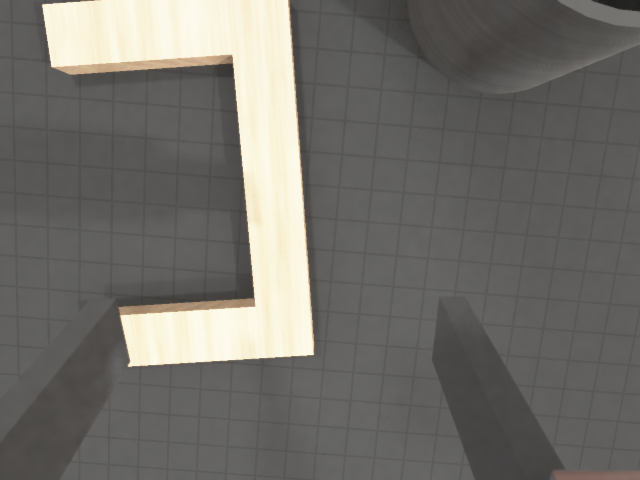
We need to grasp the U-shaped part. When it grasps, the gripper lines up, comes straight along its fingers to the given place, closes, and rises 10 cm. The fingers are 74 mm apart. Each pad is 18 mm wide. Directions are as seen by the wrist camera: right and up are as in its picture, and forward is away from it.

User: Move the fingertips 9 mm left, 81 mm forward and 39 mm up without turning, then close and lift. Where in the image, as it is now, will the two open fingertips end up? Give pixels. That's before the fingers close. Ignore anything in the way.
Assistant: (187, 197) and (363, 196)

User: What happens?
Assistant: It's held firmly, and lifts cleanly.
